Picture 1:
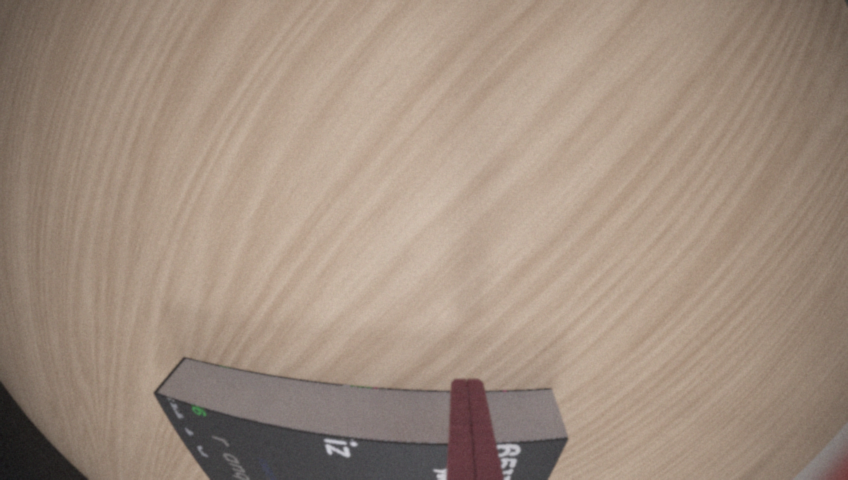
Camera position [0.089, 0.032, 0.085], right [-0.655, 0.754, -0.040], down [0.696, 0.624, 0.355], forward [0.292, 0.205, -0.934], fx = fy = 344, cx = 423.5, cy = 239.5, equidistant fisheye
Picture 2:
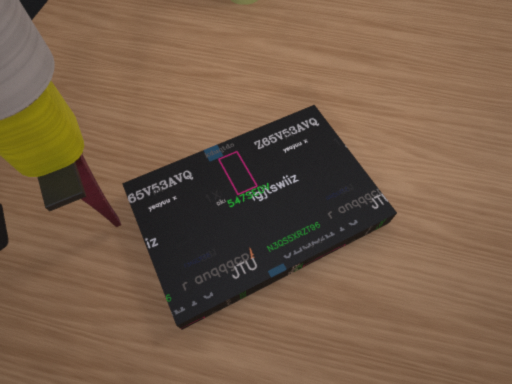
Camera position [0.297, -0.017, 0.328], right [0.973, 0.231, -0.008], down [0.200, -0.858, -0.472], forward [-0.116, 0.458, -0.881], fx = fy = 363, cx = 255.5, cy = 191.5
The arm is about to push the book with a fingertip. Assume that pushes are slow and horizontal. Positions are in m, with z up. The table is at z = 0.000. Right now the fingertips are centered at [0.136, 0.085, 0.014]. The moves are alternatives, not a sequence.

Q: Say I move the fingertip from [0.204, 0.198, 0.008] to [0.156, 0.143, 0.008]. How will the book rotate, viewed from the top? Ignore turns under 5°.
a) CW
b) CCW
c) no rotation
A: c

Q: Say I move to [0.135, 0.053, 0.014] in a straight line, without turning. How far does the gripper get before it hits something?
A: All the way

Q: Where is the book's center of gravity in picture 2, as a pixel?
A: [256, 203]

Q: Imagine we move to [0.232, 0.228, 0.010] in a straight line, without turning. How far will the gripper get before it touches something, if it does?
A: About 0.015 m

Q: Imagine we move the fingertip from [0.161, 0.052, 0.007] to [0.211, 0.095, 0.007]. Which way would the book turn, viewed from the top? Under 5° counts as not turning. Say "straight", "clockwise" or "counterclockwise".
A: straight

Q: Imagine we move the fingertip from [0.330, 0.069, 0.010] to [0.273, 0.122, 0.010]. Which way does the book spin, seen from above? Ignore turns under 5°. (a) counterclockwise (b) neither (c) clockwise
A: b

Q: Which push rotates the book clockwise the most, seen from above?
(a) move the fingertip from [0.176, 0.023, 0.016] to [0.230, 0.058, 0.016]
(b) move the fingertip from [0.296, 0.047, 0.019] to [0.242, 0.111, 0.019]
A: (b)

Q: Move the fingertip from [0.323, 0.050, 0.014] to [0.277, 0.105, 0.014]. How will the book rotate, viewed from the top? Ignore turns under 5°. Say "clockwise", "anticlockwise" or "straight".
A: straight

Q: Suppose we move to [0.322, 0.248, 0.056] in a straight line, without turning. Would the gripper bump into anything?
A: Yes

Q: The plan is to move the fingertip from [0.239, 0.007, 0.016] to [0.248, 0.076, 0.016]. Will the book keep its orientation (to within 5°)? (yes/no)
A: no
